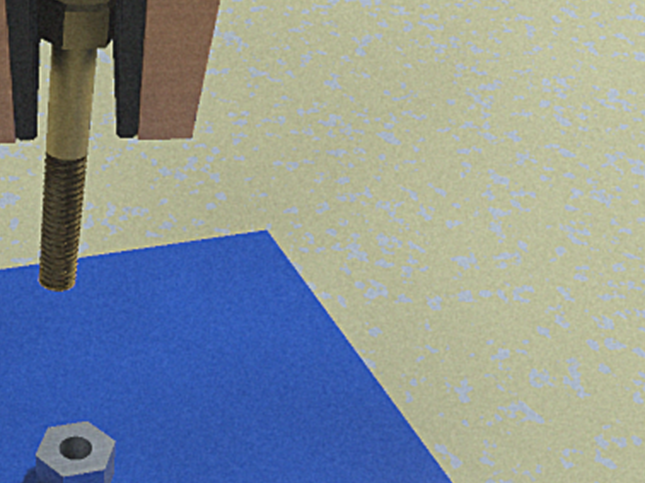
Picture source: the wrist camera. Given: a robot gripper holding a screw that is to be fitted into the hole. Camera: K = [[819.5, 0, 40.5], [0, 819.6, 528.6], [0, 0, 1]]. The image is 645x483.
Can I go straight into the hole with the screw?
Not yet. Swing the screw's rear end 5.0° left, pivoting on its tip. Shift the screw 2 mm right. Then guide it straight in.
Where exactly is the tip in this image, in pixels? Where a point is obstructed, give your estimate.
(56, 281)
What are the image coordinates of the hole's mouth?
(75, 448)
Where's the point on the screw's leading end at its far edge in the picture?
(56, 270)
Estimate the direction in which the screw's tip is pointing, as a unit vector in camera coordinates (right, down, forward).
[-0.05, 0.63, 0.77]
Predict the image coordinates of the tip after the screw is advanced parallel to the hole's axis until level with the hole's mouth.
(61, 448)
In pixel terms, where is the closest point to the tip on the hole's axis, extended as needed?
(74, 281)
